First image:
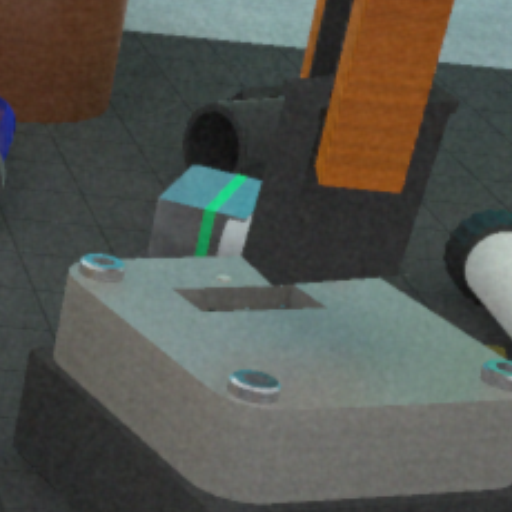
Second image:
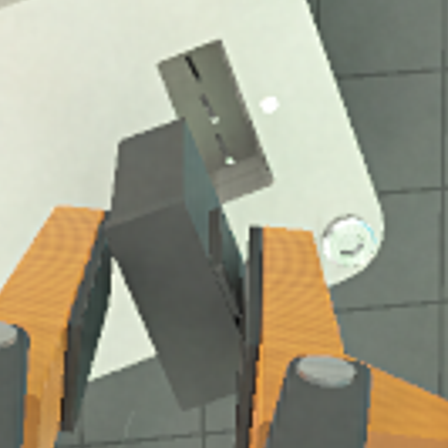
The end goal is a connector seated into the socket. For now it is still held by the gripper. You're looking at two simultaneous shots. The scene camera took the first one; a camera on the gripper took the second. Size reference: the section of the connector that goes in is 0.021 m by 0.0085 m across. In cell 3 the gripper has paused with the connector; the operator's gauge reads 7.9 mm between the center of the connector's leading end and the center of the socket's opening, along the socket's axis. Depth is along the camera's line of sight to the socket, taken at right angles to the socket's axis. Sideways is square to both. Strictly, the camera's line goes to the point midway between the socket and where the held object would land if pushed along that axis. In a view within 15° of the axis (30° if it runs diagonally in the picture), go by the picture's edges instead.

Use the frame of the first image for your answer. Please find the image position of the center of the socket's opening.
(249, 298)
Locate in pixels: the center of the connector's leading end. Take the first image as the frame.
(318, 267)
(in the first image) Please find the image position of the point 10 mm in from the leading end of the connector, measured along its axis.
(337, 206)
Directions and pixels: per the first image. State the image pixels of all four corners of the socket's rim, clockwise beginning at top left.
(171, 288), (294, 285), (327, 308), (202, 312)
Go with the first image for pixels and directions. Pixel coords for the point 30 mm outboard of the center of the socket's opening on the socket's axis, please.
(292, 104)
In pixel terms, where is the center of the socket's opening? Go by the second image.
(216, 124)
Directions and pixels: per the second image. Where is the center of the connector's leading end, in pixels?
(183, 202)
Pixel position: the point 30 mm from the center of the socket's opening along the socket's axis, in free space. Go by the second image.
(261, 214)
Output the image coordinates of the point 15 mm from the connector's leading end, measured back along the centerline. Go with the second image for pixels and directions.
(183, 254)
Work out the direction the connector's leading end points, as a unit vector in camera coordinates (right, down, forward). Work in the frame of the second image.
[0.02, -0.26, 0.97]
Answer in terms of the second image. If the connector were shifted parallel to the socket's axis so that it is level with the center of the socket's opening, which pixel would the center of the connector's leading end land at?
(174, 179)
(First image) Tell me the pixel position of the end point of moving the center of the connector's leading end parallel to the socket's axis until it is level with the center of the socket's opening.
(306, 317)
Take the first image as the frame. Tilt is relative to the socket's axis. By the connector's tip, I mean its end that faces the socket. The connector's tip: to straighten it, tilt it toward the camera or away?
Toward, by 8°.
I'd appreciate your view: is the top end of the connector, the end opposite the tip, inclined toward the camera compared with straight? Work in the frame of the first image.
Yes
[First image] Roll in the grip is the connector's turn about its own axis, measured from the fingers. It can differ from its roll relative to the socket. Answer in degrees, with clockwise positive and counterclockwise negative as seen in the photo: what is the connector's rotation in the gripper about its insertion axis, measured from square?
-26°
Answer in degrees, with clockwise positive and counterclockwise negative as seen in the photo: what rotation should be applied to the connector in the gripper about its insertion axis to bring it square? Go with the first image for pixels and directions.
+26°
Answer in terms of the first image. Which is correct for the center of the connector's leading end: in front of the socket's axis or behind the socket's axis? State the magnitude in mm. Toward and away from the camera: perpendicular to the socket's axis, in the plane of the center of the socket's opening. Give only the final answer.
in front, 3.0 mm
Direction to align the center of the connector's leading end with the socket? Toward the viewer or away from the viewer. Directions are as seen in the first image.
away
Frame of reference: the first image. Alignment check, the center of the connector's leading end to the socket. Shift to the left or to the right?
left
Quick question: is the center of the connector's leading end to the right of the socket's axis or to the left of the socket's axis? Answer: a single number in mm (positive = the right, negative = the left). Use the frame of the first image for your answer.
8.5
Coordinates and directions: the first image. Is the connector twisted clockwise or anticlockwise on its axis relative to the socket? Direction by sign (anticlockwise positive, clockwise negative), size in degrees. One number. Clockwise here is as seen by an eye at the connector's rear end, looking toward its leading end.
1
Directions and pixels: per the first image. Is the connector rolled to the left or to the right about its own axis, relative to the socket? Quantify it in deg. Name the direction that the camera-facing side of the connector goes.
right, 1°
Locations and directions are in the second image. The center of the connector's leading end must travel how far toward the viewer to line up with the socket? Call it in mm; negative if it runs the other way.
4.7
